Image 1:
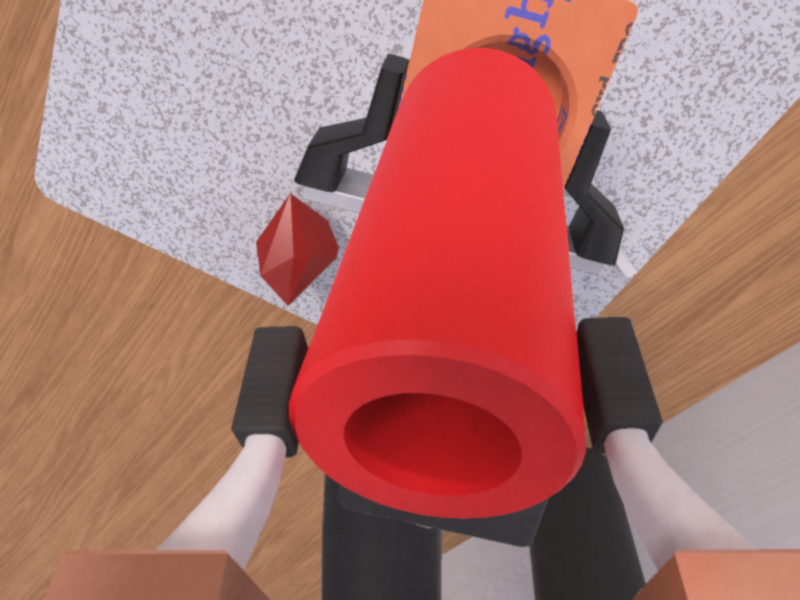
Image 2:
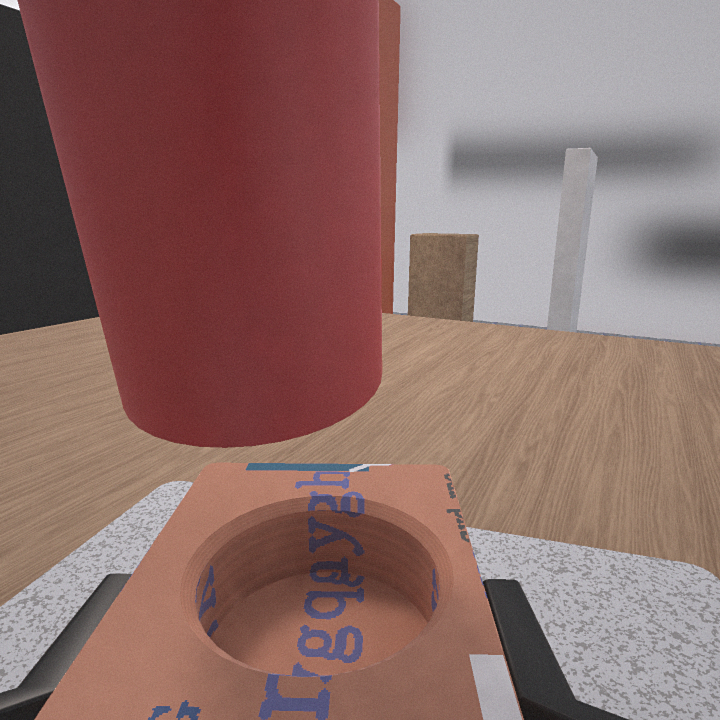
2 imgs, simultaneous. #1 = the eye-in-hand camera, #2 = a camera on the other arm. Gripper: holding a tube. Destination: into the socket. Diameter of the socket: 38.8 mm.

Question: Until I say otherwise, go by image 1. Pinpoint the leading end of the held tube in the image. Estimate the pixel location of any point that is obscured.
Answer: (475, 129)
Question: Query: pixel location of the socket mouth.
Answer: (501, 114)
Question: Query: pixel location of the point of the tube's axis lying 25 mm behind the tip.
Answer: (467, 183)
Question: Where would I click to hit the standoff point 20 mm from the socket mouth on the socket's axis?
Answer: (505, 135)
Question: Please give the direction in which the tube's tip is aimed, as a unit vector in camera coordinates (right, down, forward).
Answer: [0.16, -0.67, 0.72]
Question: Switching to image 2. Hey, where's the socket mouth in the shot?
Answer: (319, 564)
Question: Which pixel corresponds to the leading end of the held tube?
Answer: (257, 374)
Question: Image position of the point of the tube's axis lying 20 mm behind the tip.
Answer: (240, 242)
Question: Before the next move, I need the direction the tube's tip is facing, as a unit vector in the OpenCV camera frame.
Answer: [0.03, 0.90, 0.43]
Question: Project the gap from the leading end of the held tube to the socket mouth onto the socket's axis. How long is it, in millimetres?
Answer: 31 mm
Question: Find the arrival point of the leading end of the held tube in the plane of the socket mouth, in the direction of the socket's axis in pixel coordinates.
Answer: (267, 552)
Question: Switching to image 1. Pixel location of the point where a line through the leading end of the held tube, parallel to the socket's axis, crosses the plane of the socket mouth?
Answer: (474, 97)
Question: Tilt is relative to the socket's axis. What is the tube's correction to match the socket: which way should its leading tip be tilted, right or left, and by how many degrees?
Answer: Left, 3 degrees
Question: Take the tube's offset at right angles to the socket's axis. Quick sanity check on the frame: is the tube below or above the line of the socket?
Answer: Above
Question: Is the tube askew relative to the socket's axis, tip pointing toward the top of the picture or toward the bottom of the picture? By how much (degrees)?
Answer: 10° up
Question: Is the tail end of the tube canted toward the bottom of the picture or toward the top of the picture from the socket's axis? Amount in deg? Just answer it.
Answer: 10° down
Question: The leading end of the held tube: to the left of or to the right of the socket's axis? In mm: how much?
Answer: 8 mm left
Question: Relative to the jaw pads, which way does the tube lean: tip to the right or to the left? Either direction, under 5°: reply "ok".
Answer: right
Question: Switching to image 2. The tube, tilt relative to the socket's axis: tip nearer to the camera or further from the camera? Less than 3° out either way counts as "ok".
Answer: further
